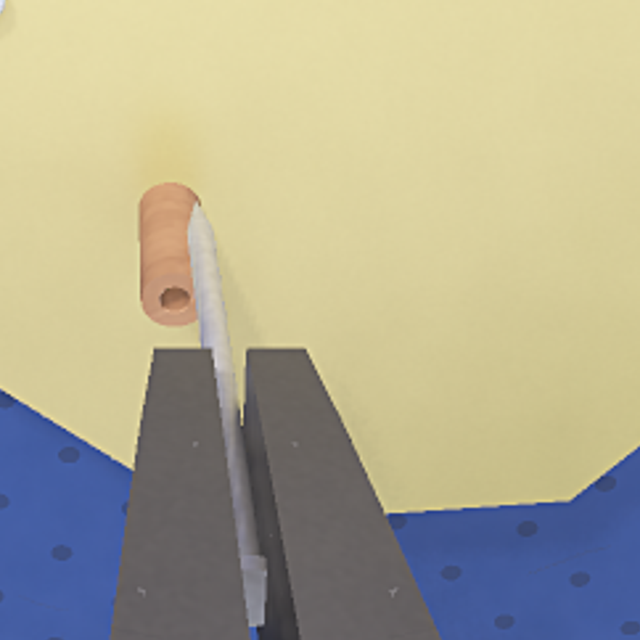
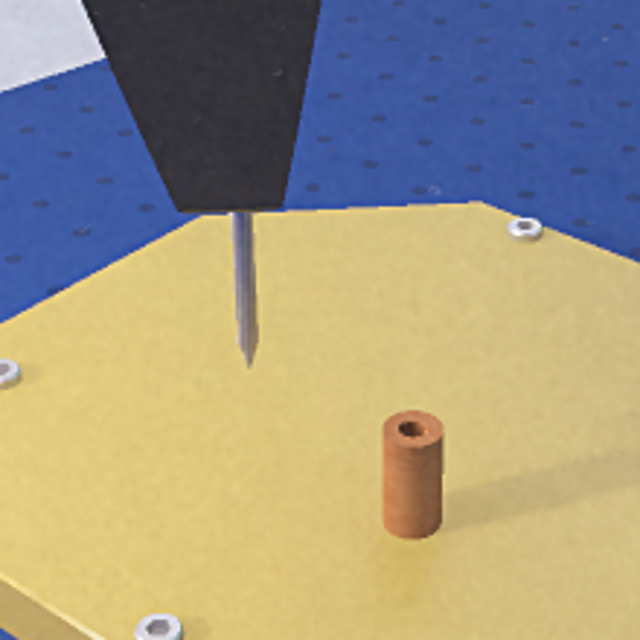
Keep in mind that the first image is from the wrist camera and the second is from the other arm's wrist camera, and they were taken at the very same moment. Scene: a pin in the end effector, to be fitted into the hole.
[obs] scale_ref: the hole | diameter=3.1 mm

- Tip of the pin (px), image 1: (196, 203)
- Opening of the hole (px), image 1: (174, 300)
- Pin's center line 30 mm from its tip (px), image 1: (235, 493)
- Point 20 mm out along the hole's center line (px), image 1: (183, 470)
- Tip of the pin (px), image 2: (249, 368)
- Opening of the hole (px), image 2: (413, 428)
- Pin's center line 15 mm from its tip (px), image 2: (243, 252)
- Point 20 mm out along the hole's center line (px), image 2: (414, 281)
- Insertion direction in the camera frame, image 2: [0.00, 0.82, 0.57]
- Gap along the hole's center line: 7 mm
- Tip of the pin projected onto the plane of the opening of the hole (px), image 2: (252, 420)
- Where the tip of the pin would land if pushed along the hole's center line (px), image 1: (192, 152)

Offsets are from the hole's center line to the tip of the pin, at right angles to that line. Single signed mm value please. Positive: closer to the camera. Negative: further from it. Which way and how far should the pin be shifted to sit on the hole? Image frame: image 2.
2

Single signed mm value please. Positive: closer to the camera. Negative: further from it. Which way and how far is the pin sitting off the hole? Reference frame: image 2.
-2

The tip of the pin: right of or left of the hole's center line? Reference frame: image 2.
Left

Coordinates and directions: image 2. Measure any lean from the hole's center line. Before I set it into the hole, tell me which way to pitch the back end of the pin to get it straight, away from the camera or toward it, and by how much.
Toward the camera by 2°
